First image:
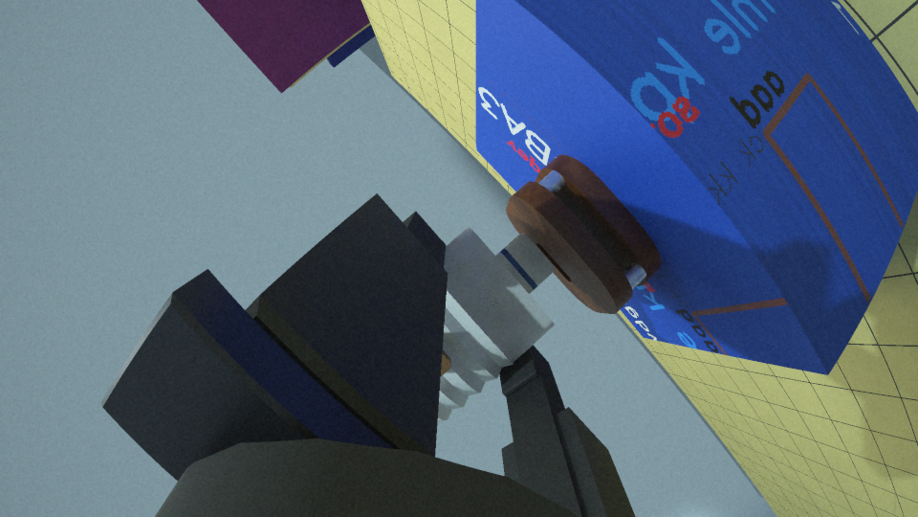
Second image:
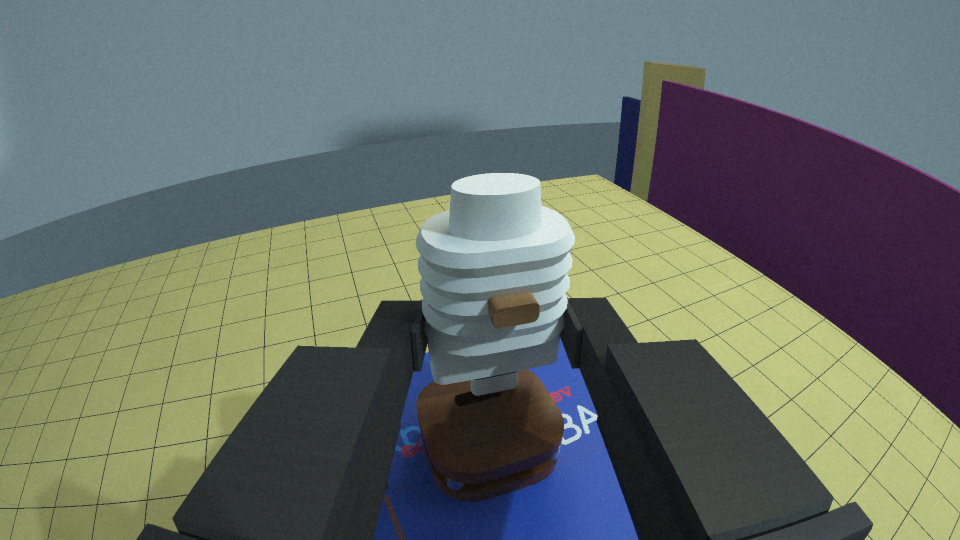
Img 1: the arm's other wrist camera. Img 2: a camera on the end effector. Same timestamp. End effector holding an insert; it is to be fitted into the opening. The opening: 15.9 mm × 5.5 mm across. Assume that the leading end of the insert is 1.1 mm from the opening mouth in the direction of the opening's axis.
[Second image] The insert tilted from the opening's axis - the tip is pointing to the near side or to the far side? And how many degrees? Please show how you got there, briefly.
Tip at (493, 386)
50 mm back along its center line: (495, 254)
If it were straight, that would be at (495, 254)
The difference has a component of 0.1 px to the far side
At about 1.86 px/mm, that's 0.1 / 1.86 = 0.1 mm
Its tail end leans asin(0.1 / 50) = 0° that way
Answer: 0 deg

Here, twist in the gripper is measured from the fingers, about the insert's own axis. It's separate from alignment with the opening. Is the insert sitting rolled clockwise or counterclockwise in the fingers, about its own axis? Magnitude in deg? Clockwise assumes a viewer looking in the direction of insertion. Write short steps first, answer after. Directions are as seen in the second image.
Across its tip, its midline runs from (471, 391) to (515, 382)
Square in the fingers, that would run from (471, 387) to (516, 386)
So it's rolled about 14° counterclockwise
Answer: counterclockwise, 14 deg

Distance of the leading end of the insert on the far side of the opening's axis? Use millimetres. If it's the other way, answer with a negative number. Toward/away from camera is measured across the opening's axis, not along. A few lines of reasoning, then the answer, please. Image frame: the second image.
The second image: tip at (493, 386), opening at (478, 395)
The first image: tip at (538, 251), opening at (553, 262)
Let g be the gap along the axis, d the offset away from the second image's camera, and s the offset to the right in the second image
s ≈ 5.0 mm
In the second image it looks 2.9 mm out along the axis: 0.67 g + 0.74 d - 0.02 s = 2.9
In the first image it looks 1.2 mm out along the axis: 0.98 g + 0.18 d - 0.08 s = 1.2
Solving: g = 1.1 mm, d = 3.1 mm
Answer: 3.1

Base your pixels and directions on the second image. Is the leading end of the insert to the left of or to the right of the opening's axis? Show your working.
Tip at (493, 386), opening at (478, 395)
Gap along the axis ≈ 1.1 mm
Pushed straight in, it lands at (493, 389)
Its miss has a component of 15.3 px right
Scale that way ≈ 3.03 px/mm
Offset = 15.3 / 3.03 = 5.0 mm
Answer: right
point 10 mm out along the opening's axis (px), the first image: (530, 284)
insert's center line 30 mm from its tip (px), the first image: (465, 316)
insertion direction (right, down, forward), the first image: [0.75, -0.66, 0.04]
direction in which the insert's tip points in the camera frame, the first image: [0.75, -0.66, 0.04]
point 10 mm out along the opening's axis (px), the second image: (478, 374)
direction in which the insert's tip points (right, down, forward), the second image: [0.01, 0.85, 0.52]
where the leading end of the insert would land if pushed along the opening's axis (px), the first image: (540, 249)
